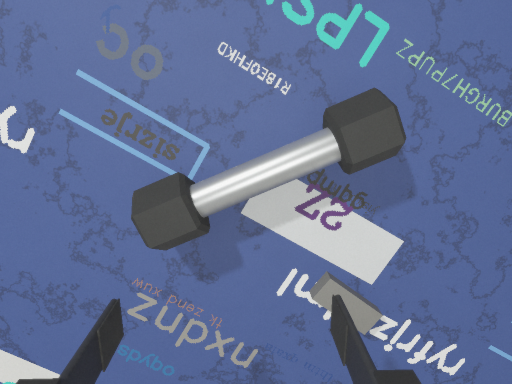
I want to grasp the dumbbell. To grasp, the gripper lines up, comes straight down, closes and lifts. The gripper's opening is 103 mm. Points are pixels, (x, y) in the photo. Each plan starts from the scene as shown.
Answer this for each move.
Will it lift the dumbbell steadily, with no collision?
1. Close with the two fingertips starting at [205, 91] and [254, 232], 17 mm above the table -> Yes
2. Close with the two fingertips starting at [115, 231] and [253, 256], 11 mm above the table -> No
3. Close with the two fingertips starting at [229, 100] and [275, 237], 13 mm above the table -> Yes
